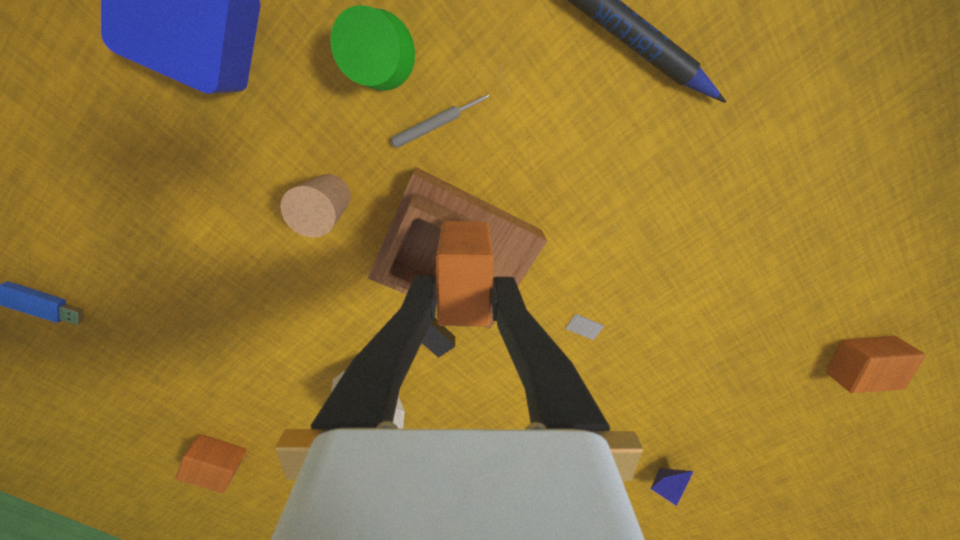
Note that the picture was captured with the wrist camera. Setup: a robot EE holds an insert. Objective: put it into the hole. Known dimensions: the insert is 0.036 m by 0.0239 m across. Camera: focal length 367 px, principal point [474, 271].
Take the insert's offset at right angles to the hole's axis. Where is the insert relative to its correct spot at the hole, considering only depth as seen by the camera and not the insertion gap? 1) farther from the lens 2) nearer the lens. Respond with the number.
2
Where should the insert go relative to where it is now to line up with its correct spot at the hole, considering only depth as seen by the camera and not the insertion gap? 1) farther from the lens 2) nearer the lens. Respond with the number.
1
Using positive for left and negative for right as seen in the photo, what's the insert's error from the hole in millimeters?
-22 mm
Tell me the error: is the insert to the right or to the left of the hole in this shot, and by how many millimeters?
To the right, 22 millimeters
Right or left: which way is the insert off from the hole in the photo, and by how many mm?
Right, 22 mm
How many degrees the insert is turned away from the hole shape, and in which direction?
25.7° counterclockwise
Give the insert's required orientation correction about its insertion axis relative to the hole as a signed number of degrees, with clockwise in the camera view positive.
25.7°
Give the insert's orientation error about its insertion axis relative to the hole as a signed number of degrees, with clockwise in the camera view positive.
-25.7°
